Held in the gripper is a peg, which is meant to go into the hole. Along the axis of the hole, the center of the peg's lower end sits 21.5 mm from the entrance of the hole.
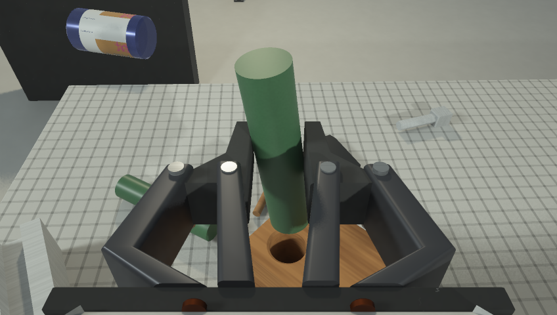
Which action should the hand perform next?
Swing the peg's rear end 8° to the right, pivoting on its tip. Then push it straight in.
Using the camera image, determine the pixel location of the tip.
(290, 217)
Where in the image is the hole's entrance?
(288, 245)
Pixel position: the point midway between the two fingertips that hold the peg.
(278, 141)
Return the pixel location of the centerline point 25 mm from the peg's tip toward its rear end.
(283, 177)
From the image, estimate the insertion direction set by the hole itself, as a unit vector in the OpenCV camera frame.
[-0.02, 0.72, 0.70]
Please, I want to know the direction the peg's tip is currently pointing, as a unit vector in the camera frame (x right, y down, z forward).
[0.12, 0.71, 0.70]
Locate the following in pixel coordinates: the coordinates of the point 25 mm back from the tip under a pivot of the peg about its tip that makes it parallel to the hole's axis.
(293, 176)
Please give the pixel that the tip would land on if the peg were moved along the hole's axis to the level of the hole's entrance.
(288, 245)
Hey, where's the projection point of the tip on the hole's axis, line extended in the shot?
(290, 216)
